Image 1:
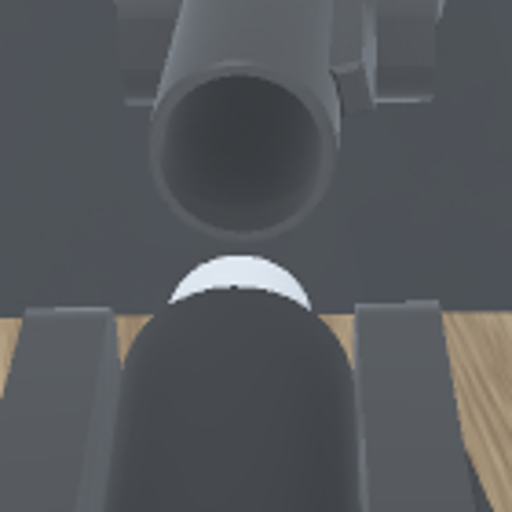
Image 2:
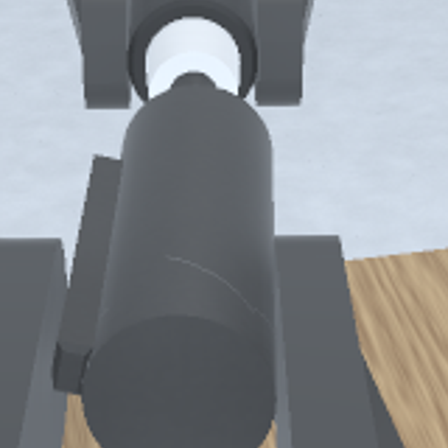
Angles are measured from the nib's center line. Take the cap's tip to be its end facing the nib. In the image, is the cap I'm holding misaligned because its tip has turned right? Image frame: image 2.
Yes
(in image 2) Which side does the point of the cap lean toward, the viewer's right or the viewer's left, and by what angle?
The viewer's right, 2°
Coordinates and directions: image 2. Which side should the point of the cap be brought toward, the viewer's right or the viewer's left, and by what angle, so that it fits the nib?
The viewer's left, 2°
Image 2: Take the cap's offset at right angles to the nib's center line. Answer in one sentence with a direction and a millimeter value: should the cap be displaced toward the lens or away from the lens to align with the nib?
It should be displaced 2 mm away from the lens.
